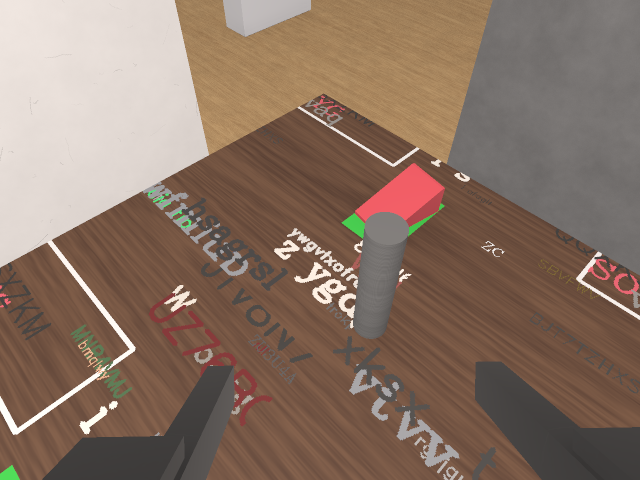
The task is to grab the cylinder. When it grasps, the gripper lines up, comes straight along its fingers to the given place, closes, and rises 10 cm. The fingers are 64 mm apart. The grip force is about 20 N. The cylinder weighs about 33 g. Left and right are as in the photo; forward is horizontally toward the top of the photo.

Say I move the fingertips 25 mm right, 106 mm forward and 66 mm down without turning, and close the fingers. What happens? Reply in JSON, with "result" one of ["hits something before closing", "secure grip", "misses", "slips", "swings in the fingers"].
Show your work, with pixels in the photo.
Open fingertips: [323, 239] and [444, 238]
Their height above the table: 81 mm
Way in: clear.
The fingers overlap it by 20 mm from their tips.
Width at the pads: 21 mm
Once gripped, the pads press on it head-on.
Weight: about 33 g
Center of mass: [377, 282]
The pads can hold that.
Answer: {"result": "secure grip"}
